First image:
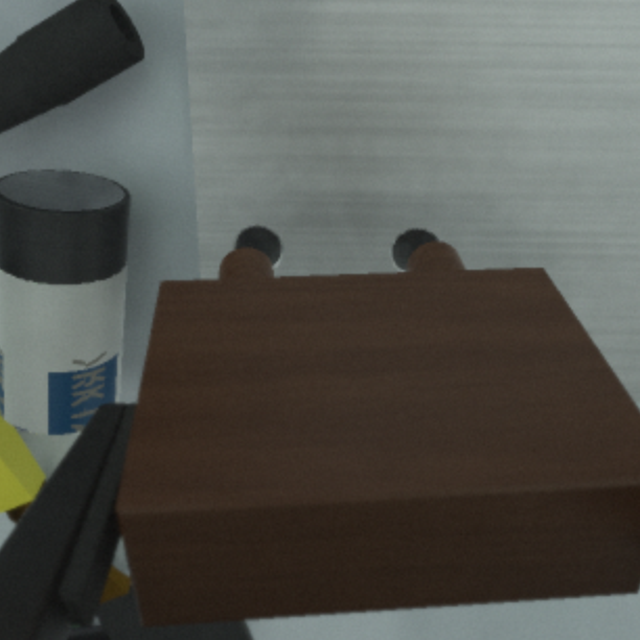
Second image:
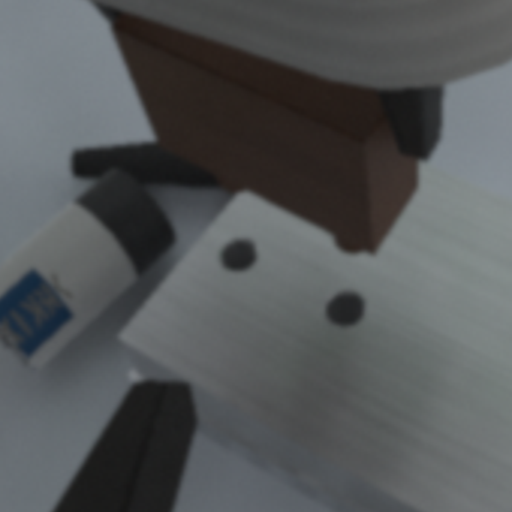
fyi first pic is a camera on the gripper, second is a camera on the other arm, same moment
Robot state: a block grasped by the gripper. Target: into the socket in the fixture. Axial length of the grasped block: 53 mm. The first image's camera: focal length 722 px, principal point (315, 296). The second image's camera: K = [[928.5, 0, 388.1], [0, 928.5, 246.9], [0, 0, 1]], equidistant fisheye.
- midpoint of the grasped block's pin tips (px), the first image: (340, 266)
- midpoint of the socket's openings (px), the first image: (336, 251)
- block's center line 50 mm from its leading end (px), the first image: (396, 529)
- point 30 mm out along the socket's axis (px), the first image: (339, 329)
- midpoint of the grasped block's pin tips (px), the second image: (293, 207)
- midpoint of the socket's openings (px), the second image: (290, 280)
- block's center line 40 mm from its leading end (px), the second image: (268, 91)
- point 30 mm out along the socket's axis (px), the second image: (271, 195)
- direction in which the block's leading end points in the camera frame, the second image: [0.02, 0.45, 0.89]
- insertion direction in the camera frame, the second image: [0.04, 0.58, 0.81]
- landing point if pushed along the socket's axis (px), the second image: (304, 262)
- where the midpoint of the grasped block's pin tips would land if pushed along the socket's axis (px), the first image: (338, 221)
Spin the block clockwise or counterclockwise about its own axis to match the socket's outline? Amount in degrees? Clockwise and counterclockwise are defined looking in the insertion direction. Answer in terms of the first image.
clockwise, 1°
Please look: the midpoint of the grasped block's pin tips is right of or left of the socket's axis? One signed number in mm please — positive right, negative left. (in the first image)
+0.5
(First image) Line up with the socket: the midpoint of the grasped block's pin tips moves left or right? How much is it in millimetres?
left, 0.5 mm
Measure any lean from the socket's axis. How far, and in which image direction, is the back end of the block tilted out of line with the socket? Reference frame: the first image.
5° to the right
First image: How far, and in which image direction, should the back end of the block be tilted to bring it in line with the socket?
5° to the left
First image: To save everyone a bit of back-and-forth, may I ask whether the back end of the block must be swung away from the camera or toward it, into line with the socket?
Toward
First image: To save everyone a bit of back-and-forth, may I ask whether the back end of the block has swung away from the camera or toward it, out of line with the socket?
Away
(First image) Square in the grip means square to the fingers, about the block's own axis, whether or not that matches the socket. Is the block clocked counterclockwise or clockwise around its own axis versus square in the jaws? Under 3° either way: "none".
none
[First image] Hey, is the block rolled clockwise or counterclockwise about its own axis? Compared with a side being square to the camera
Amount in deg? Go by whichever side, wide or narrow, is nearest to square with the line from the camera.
clockwise, 12°
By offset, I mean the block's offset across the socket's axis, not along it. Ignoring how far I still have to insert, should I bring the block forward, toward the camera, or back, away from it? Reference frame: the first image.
I should bring it back.
